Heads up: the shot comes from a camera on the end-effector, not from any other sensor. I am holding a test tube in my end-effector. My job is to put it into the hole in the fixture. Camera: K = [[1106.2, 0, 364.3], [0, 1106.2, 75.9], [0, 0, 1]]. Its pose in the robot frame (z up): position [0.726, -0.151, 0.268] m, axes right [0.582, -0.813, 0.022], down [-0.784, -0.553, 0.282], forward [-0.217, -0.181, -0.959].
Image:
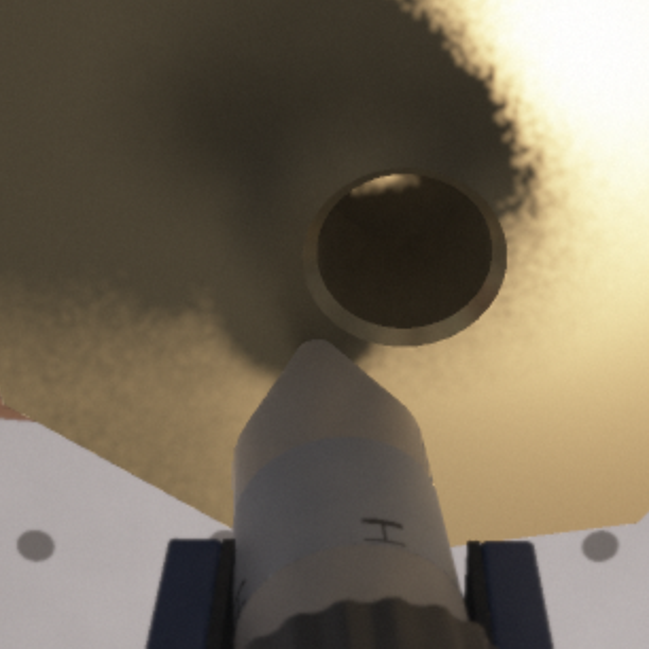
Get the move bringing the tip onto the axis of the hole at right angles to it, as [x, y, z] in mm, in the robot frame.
[20.8, -1.3, 1.5]
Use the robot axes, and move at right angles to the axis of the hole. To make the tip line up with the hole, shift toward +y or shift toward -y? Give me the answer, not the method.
-y
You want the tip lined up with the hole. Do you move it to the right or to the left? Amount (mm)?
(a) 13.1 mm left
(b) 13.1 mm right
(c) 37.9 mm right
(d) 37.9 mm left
b
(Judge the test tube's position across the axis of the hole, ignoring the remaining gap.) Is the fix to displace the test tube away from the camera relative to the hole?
No
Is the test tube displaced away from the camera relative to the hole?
Yes
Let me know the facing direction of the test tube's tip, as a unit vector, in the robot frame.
[0.02, 0.13, -0.99]
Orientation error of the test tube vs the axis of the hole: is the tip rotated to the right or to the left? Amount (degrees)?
Left, 7°
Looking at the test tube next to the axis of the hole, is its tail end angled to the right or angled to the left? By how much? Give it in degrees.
Right, 7°
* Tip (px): (316, 356)
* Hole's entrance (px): (405, 260)
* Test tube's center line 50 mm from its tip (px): (351, 632)
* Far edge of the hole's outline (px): (403, 335)
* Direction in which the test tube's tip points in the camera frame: [-0.12, -0.36, 0.92]
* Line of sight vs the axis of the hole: 30°
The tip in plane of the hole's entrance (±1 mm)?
Yes
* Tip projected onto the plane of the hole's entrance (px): (316, 354)
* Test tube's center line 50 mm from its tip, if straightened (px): (298, 632)
